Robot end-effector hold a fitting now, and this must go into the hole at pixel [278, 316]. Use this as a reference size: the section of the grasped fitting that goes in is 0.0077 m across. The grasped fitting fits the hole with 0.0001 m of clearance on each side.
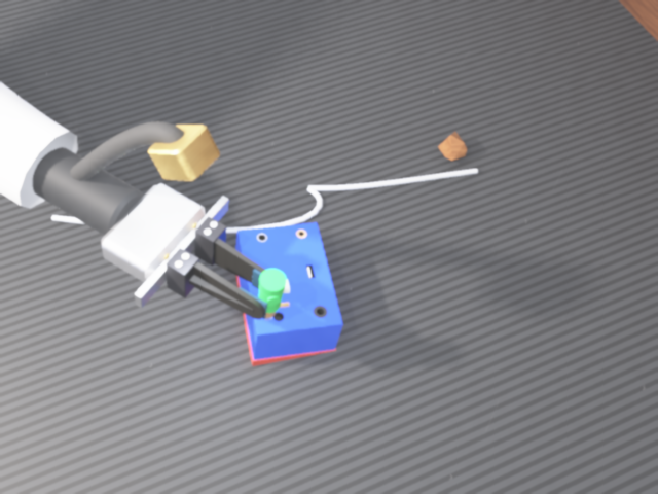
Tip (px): [267, 316]
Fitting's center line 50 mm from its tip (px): [272, 281]
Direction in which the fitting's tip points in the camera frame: [-0.14, 0.56, 0.82]
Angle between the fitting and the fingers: 90.0 degrees
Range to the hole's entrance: 61.6 cm
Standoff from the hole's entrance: 16 mm
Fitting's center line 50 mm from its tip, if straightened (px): [273, 280]
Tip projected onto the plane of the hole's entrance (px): [265, 326]
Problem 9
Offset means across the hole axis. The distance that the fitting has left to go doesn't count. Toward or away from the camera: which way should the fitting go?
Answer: Away from the camera
